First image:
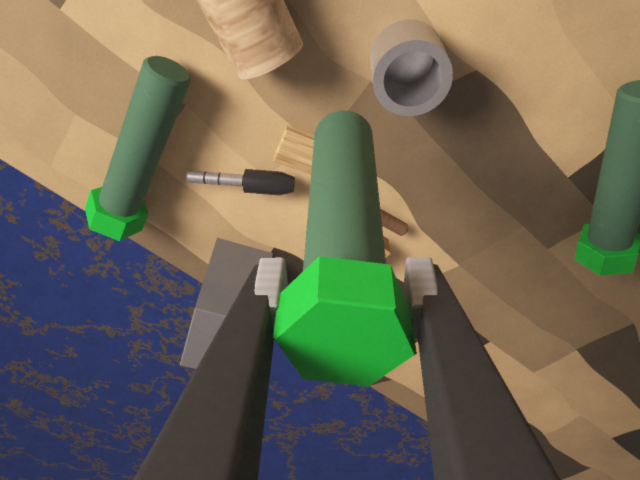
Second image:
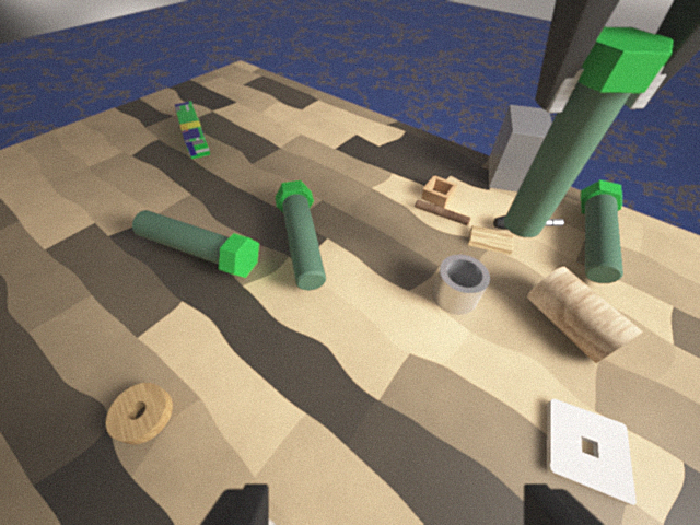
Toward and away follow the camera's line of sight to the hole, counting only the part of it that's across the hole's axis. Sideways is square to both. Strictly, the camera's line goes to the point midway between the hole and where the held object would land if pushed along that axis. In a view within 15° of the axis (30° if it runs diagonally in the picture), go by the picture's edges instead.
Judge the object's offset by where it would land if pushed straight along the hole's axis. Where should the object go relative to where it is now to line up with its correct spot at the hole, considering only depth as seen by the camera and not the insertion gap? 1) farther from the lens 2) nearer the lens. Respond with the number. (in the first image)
2
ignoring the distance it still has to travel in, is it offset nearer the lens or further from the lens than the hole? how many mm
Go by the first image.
further from the lens, 3 mm
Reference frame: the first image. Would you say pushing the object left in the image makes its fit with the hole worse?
Yes
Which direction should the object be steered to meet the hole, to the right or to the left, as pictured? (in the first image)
It should be steered to the right.
